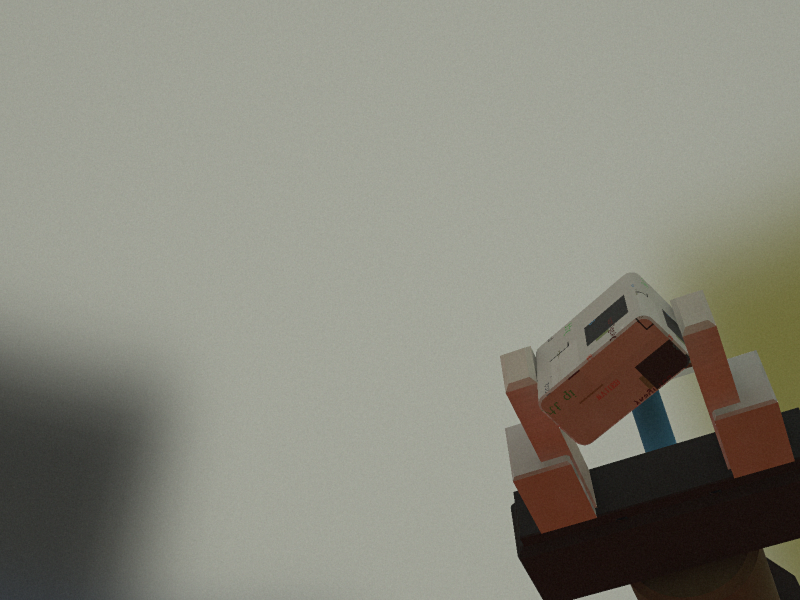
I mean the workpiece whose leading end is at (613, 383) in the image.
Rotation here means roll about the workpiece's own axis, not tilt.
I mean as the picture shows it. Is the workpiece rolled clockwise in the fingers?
no
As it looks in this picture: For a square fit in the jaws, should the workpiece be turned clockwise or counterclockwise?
clockwise
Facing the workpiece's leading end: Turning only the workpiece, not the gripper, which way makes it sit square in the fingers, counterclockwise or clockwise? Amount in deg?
24 degrees clockwise
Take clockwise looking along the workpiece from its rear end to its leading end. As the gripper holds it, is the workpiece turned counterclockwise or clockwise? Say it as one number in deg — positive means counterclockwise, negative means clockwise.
-24
